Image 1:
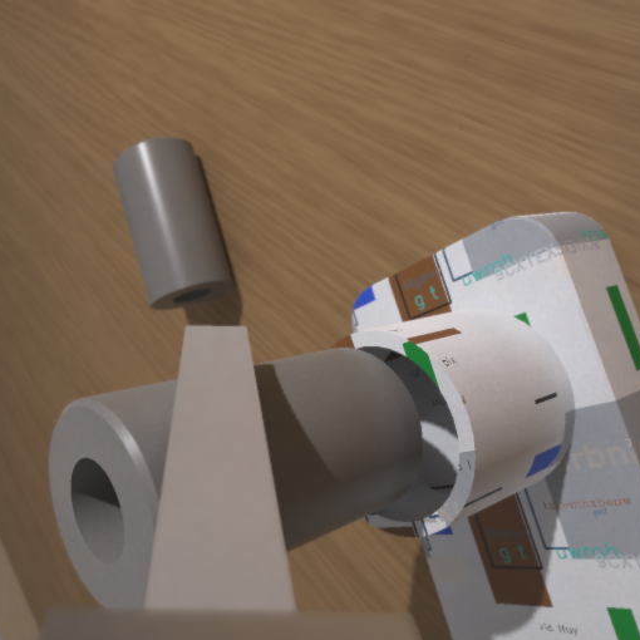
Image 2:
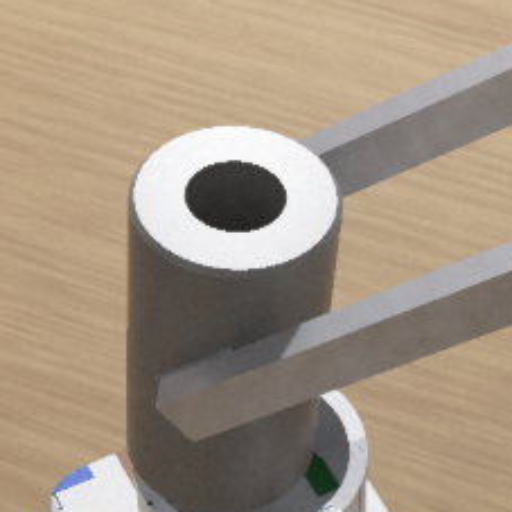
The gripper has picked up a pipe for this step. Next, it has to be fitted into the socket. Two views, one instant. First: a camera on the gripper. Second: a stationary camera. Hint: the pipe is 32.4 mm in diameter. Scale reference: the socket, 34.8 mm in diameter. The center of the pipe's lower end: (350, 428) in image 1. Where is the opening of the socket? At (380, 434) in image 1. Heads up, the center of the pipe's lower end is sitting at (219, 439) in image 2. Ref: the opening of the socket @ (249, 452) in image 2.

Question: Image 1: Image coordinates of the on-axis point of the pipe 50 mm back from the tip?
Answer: (134, 498)
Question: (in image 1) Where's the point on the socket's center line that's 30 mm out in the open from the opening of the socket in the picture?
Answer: (259, 476)
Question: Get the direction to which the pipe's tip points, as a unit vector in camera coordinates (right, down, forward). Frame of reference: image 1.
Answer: [0.78, -0.16, 0.61]
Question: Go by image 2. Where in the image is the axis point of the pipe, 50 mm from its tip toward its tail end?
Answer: (233, 227)
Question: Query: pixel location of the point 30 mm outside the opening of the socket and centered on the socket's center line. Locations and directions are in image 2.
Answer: (243, 340)
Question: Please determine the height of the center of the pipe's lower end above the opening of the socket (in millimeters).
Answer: 3.2 mm
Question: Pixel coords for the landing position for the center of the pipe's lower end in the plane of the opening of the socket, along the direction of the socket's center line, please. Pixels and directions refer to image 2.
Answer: (220, 450)
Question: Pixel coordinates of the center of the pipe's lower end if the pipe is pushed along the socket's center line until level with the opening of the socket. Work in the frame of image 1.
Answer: (361, 425)
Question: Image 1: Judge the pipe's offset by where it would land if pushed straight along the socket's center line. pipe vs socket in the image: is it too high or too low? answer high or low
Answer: high
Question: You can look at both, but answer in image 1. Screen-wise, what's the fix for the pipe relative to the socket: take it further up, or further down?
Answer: Take it further down on the screen.
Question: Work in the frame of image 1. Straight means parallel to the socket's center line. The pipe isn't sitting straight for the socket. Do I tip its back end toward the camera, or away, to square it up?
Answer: Away
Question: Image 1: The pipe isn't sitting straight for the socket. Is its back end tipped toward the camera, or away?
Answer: Toward
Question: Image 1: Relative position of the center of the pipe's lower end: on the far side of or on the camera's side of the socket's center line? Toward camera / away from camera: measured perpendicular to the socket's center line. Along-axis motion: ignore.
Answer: far side
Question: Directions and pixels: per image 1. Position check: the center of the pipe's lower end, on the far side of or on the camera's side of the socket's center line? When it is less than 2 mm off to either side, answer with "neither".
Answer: far side
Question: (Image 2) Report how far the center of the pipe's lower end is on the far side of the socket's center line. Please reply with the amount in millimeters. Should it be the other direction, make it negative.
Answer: +0.8
